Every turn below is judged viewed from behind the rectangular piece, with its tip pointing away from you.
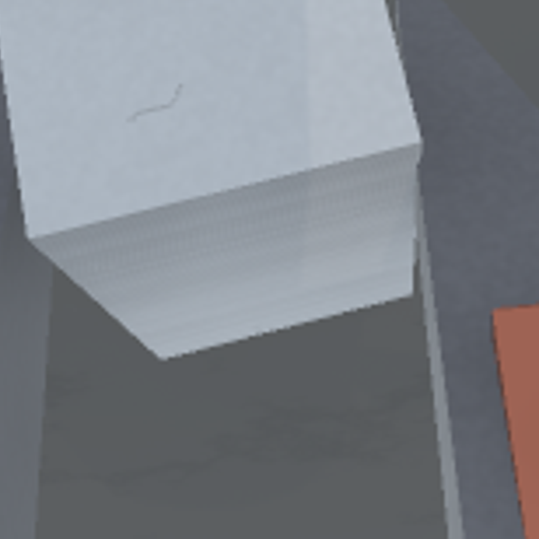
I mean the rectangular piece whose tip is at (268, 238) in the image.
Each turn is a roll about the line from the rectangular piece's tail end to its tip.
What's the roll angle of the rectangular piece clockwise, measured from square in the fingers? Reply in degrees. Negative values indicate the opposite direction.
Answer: -8.9
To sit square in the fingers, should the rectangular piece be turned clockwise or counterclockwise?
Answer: clockwise
